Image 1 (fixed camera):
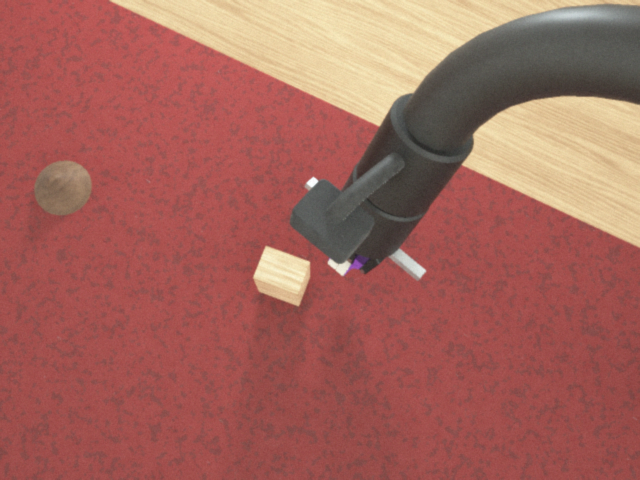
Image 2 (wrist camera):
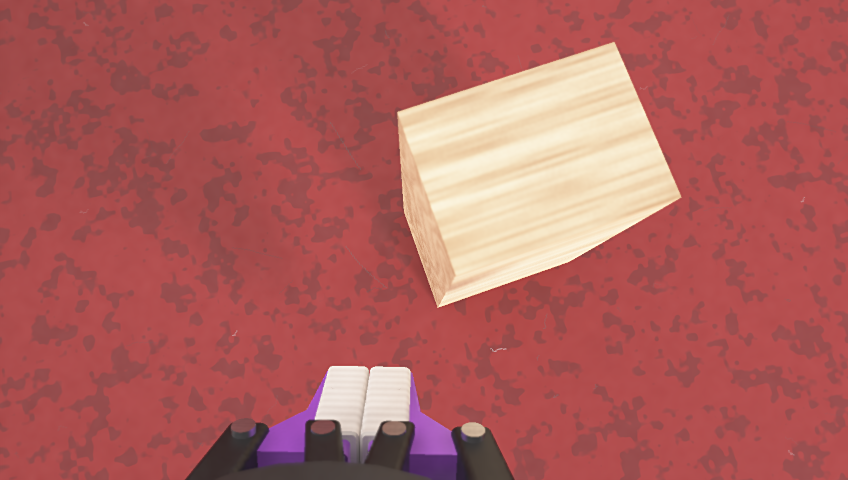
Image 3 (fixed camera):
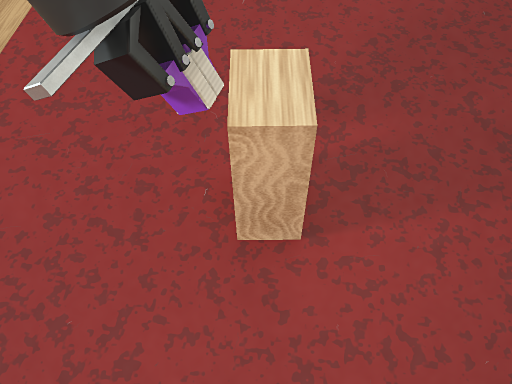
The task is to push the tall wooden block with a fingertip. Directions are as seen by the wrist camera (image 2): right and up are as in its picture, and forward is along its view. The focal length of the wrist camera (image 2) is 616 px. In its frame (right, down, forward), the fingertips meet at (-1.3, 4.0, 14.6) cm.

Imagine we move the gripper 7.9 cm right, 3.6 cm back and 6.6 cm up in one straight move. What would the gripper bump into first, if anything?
The tall wooden block

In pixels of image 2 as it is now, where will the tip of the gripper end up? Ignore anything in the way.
(796, 89)

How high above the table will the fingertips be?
7.8 cm

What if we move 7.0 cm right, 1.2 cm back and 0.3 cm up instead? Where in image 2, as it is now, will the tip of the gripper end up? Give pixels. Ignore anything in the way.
(683, 409)
